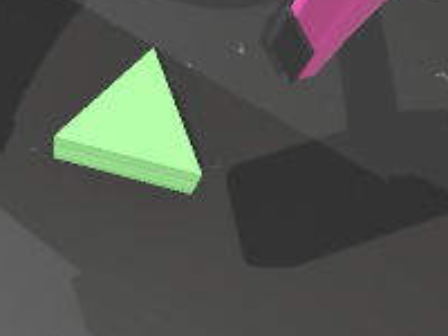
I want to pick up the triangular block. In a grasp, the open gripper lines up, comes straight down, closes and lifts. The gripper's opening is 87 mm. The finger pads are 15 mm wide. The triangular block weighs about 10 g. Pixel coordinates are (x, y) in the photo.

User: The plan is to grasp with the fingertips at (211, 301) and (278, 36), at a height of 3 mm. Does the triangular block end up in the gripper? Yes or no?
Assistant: No
